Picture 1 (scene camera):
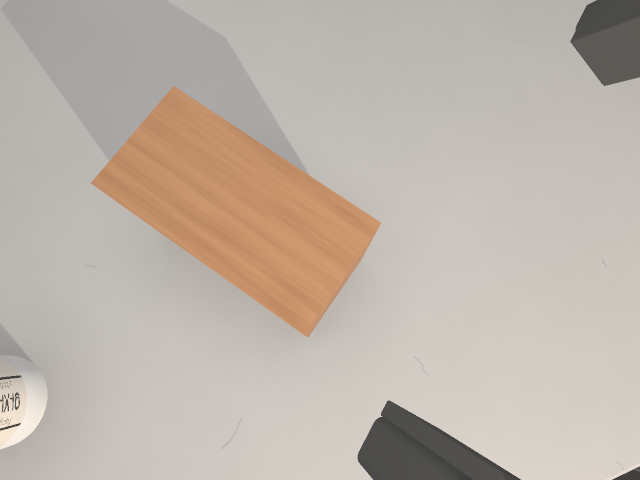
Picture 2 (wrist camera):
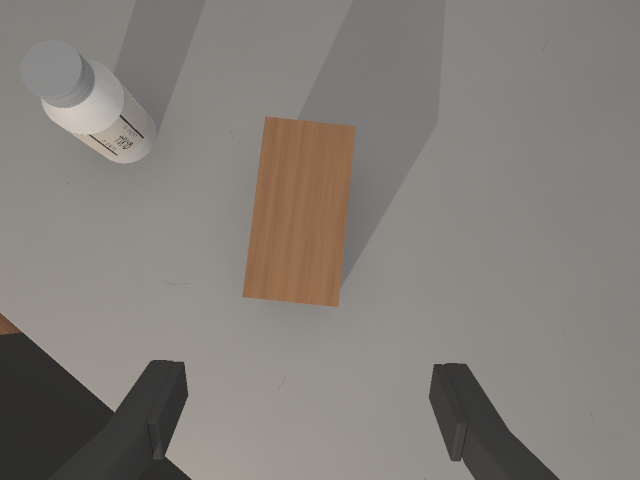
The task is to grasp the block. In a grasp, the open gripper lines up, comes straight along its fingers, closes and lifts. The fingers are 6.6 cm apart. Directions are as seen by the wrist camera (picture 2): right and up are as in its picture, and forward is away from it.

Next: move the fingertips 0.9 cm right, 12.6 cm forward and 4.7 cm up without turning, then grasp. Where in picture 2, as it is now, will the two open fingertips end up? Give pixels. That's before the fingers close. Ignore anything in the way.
[273, 223] and [388, 225]

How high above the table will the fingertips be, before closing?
2.5 cm

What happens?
A finger hits the block on the way in.

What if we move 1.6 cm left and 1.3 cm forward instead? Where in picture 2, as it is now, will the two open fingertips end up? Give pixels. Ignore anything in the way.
[148, 363] and [366, 365]

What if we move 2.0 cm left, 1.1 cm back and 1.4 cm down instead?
[90, 449] and [362, 451]

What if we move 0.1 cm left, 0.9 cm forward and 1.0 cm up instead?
[192, 331] and [418, 334]
